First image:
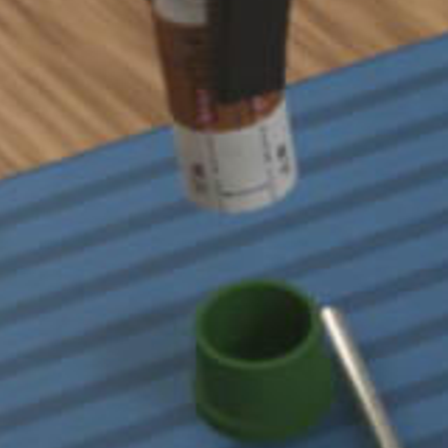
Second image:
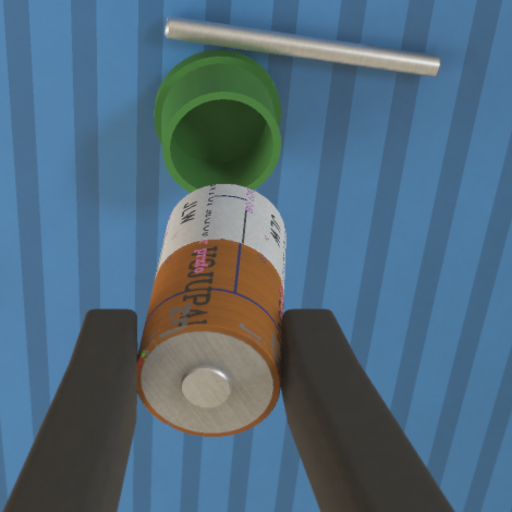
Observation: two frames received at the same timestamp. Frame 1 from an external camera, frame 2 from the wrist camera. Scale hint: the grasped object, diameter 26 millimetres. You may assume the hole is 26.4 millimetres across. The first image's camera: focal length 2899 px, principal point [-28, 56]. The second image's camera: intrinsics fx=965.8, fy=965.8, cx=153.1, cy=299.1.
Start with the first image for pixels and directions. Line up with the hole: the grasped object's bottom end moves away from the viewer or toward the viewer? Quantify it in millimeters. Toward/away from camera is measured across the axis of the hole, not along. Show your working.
The first image: tip at [240, 180], hole at [256, 322]
The second image: tip at [225, 235], hole at [221, 147]
Let g be the gap along the axis, d the offset away from the first image's camera, and s the offset to the right in the first image
s ≈ -0.4 mm
In the first image it looks 32.5 mm out along the axis: 0.72 g + 0.7 d = 32.5
In the second image it looks -1.5 mm across the axis (right is positive): -0.87 d + 0.49 s = -1.5
Solving: g = 43.7 mm, d = 1.5 mm
Answer: toward, 1.5 mm
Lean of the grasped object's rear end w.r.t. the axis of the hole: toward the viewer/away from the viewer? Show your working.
If it were straight, the grasped object would be seen about 49° from end-on
It's seen about 55° from end-on
Its rear end leans 55 - 49 = 6° away from the viewer, so its tip points toward the viewer
Answer: away
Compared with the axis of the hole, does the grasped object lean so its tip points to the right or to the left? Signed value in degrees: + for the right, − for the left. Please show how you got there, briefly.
Tip at [240, 180]
10 mm back along its center line: [233, 144]
If it were straight, that would be at [236, 147]
The difference has a component of 2.5 px to the left
At about 4.43 px/mm, that's 2.5 / 4.43 = 0.6 mm
Its rear end leans asin(0.6 / 10) = 3° that way, so its tip points to the right
Answer: 3
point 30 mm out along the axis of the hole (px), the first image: [247, 229]
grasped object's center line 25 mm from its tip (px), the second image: [217, 302]
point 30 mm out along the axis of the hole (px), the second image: [229, 205]
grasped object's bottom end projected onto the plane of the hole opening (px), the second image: [215, 147]
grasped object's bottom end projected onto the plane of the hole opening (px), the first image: [254, 318]
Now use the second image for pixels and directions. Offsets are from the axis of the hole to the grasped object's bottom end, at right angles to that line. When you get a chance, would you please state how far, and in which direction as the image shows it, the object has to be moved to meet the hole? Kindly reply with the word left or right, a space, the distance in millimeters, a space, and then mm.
right 1.6 mm
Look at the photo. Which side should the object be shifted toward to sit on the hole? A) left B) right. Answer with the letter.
B
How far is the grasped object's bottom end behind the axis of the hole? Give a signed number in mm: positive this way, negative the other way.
-0.4
